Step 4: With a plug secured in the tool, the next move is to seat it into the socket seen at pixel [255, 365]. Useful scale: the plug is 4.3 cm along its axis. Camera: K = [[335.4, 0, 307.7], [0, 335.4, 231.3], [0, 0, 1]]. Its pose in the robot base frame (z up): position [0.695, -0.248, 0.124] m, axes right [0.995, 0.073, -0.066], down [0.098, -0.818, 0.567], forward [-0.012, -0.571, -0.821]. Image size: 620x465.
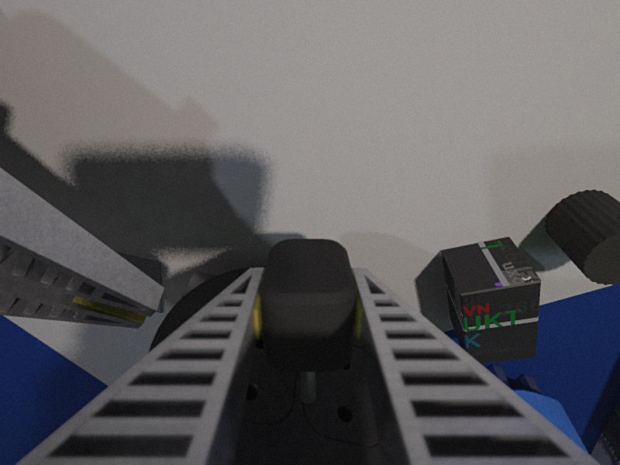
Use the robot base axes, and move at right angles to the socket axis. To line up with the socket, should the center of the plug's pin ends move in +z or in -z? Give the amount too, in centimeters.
0.20 cm -z
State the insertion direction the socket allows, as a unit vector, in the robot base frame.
[-0.22, -0.98, 0.00]
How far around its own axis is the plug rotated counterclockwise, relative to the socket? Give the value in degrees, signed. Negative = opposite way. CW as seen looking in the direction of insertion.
+2
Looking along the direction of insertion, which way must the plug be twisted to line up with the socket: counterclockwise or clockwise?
clockwise
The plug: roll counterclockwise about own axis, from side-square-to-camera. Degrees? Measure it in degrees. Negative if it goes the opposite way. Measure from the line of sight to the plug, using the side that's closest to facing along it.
0
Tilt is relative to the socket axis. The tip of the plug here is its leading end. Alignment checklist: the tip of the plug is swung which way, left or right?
right
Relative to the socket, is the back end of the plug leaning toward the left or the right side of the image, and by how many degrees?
Toward the left side, 20 degrees
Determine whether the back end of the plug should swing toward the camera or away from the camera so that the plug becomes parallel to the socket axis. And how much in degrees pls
8° toward
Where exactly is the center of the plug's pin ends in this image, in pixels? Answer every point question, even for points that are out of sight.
(308, 374)
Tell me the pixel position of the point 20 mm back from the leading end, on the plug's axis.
(308, 326)
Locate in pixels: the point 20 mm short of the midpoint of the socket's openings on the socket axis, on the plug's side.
(268, 329)
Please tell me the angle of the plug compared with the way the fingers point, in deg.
90
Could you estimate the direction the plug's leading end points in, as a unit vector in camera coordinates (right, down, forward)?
[0.00, 0.92, 0.38]
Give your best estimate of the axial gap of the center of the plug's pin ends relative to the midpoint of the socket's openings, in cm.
0.46
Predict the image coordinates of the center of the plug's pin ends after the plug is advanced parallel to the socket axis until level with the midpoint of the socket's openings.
(304, 382)
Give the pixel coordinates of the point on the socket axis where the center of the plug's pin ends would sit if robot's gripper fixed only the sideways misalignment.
(258, 357)
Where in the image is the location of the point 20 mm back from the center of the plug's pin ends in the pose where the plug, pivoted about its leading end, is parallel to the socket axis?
(327, 339)
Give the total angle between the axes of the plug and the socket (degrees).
21
